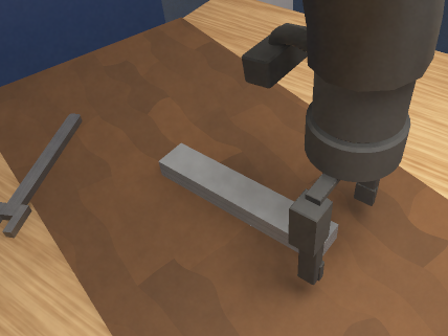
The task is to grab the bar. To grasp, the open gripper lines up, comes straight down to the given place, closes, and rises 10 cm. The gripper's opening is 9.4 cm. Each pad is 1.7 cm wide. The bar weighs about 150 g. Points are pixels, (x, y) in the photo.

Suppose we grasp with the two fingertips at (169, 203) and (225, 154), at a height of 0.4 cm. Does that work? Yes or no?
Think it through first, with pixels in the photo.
Way in: clear.
The fingers overlap it by 1.8 cm from their tips.
Width at the pads: 3.7 cm
Once gripped, the pads press on it head-on.
Weight: about 150 g
Center of mass: (242, 197), 6.4 cm horizontally from the middle of where it's gripped
The pads can hold that.
Answer: Yes
